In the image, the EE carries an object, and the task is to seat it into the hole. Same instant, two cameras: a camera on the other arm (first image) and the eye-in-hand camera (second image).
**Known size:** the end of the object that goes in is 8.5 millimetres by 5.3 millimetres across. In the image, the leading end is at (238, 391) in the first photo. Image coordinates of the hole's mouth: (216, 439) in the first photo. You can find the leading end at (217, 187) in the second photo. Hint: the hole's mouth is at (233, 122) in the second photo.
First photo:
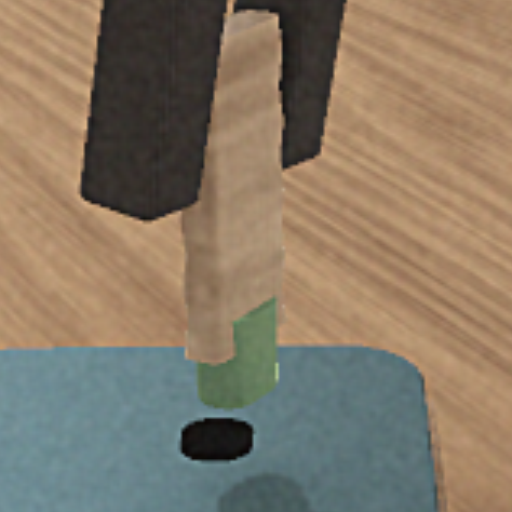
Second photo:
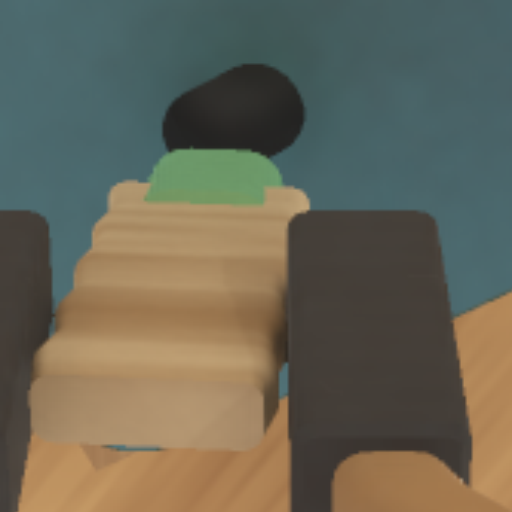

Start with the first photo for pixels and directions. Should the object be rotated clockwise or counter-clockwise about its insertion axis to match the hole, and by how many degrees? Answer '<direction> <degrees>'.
counter-clockwise 29
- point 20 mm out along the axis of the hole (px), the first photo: (210, 226)
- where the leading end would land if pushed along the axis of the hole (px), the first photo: (239, 447)
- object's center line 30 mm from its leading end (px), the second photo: (153, 391)
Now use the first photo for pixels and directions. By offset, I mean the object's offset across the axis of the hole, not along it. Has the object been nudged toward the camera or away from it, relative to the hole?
Toward it
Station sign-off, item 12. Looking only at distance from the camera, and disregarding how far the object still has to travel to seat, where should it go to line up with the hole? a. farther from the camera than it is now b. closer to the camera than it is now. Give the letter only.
a
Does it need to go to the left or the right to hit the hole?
left
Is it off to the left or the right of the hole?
right
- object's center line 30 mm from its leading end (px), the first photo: (229, 54)
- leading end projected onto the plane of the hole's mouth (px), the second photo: (226, 159)
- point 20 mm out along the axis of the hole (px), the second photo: (198, 230)
